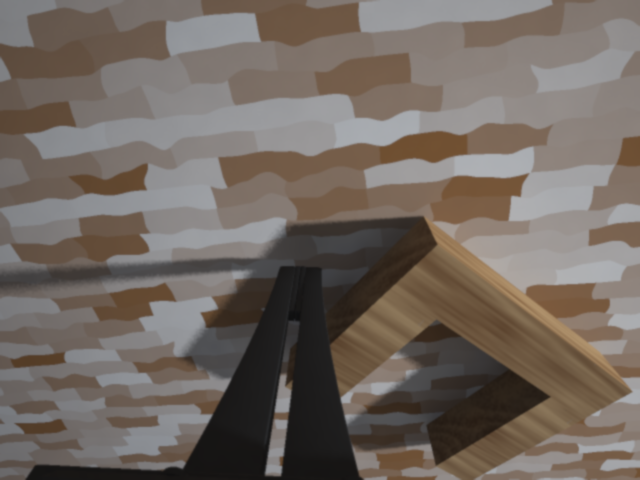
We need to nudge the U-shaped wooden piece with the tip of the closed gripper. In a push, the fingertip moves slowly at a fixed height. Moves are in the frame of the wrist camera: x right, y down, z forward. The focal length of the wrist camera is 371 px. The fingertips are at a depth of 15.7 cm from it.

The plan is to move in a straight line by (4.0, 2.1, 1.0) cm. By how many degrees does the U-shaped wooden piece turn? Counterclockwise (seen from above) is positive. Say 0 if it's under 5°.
0
